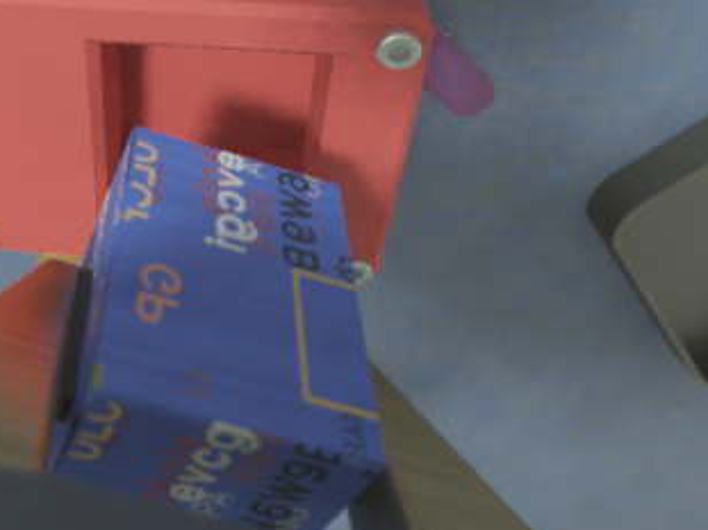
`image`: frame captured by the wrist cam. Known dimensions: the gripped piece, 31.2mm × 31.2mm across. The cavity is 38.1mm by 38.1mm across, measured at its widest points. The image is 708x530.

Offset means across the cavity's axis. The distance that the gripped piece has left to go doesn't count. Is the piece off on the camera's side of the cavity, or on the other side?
the other side

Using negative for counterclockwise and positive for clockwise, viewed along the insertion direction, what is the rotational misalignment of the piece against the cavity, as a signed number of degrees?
+17.4°
